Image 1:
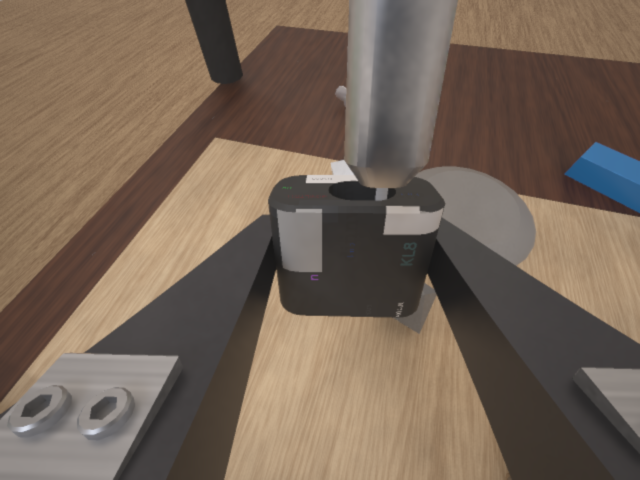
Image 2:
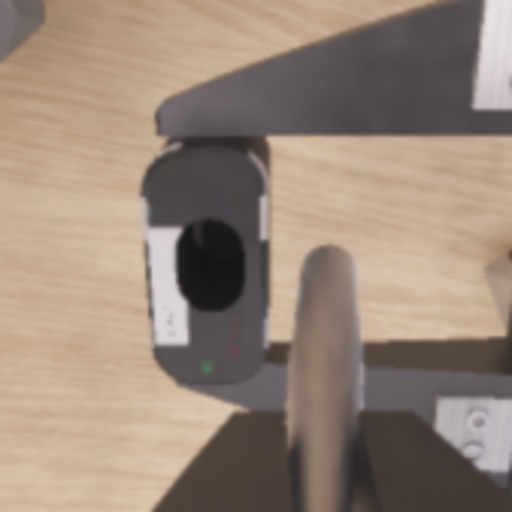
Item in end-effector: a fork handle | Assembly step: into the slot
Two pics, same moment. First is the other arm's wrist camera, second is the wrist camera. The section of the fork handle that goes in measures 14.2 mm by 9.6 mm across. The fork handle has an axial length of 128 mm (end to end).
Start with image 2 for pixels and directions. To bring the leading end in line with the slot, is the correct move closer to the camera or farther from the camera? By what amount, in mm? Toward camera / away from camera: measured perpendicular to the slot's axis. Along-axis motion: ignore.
2.7 mm farther
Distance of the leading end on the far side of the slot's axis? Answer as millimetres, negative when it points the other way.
-2.7
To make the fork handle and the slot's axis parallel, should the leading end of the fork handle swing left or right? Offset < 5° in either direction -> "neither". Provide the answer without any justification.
neither
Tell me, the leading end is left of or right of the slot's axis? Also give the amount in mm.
21.4 mm right
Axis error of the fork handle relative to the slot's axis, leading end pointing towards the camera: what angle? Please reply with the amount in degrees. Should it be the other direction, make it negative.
0
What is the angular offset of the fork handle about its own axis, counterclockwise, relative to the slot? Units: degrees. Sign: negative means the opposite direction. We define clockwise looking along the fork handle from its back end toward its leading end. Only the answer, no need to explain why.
0
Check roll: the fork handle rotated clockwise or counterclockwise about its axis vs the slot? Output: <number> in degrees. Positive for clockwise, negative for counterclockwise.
0
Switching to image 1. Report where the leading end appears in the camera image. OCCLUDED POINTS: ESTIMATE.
(382, 182)
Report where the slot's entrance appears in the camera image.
(361, 189)
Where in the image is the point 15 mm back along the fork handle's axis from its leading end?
(392, 88)
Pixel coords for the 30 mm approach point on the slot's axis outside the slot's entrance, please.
(372, 54)
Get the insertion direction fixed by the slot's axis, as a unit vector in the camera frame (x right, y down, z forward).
[0.01, 0.84, 0.55]
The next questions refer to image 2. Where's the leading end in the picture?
(328, 278)
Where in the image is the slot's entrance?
(209, 266)
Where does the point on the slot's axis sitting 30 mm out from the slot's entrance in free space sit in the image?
(194, 324)
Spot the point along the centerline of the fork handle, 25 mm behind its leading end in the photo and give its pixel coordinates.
(326, 331)
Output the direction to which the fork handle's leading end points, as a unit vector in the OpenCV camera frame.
[0.11, -0.51, 0.85]
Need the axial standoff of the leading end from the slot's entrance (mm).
10.6
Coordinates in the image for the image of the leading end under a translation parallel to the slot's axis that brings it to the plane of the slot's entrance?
(325, 260)
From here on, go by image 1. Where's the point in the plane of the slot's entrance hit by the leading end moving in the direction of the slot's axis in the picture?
(376, 232)
